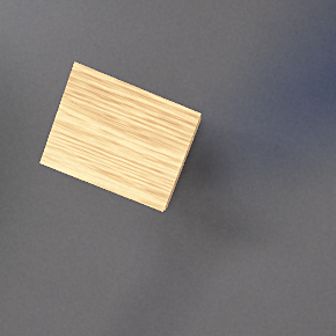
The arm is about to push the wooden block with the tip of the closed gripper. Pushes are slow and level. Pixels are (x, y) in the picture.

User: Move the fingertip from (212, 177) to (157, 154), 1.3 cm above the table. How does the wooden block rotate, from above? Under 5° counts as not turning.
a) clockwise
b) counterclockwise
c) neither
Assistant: c
